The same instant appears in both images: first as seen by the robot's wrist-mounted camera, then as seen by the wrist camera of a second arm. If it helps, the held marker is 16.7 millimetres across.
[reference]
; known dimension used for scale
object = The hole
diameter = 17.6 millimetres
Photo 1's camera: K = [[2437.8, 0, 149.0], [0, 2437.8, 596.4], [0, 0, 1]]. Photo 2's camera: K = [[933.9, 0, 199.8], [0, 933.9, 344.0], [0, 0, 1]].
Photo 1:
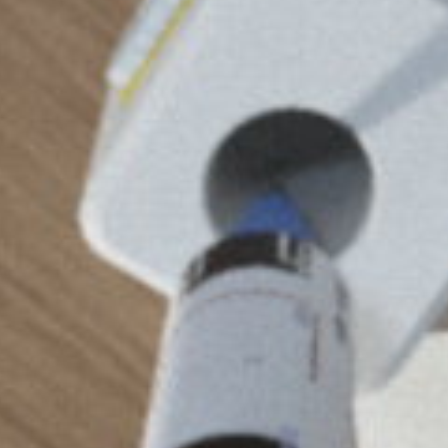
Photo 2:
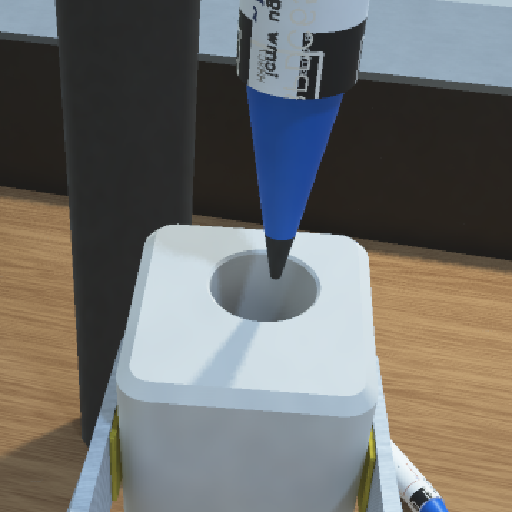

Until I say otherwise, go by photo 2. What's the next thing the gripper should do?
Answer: Tilt the held marker's rear end 2° toward the camera, pivoting on its leading end. Move the held marker 2 mm left. Then slide it straight in.
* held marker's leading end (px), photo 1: (275, 188)
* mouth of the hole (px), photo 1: (291, 191)
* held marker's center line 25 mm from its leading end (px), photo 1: (266, 278)
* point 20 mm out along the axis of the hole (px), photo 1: (290, 256)
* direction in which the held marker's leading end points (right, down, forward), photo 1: [0.08, -0.48, 0.87]
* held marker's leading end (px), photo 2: (275, 276)
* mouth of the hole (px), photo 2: (263, 284)
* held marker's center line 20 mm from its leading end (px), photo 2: (286, 167)
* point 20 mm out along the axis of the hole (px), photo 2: (272, 179)
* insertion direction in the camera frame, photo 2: [-0.02, 0.73, 0.68]
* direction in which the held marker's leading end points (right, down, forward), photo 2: [-0.03, 0.76, 0.65]
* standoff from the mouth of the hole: 2 mm
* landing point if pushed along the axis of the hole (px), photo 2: (274, 284)
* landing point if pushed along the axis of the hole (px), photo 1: (275, 183)

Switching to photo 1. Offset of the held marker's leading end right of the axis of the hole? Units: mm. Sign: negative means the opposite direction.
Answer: -2

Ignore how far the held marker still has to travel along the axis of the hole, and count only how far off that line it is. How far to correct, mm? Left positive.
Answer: -2 mm
